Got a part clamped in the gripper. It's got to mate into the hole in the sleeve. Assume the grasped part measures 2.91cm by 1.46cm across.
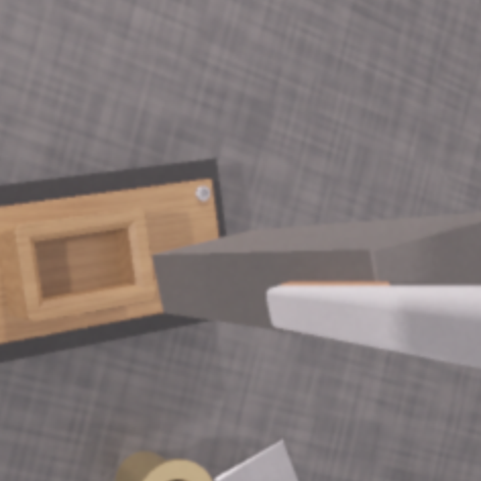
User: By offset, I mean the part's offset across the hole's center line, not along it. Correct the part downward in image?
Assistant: No

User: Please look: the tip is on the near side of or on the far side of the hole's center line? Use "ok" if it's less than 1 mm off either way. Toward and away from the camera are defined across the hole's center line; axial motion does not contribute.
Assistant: Far side

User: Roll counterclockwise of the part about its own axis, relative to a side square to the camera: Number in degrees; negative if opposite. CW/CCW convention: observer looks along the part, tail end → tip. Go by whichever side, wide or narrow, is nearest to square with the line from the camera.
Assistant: 14

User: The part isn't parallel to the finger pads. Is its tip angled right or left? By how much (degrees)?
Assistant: 0 degrees

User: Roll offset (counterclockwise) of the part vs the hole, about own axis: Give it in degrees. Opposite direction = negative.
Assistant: 4
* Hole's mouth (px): (88, 263)
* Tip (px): (208, 270)
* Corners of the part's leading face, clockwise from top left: (150, 254), (252, 230), (262, 285), (162, 312)
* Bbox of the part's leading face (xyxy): [150, 230, 262, 312]
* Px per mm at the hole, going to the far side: 2.7
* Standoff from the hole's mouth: 69 mm
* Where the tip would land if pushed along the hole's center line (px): (104, 268)
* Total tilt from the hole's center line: 0 degrees
